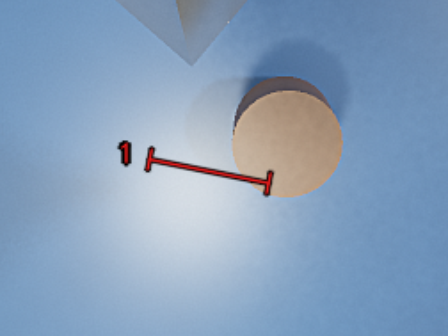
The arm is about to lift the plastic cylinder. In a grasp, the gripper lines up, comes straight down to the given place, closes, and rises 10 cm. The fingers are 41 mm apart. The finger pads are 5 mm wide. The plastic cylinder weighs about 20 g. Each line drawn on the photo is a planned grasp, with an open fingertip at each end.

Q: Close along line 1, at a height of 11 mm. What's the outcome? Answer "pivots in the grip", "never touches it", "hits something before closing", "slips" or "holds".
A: hits something before closing
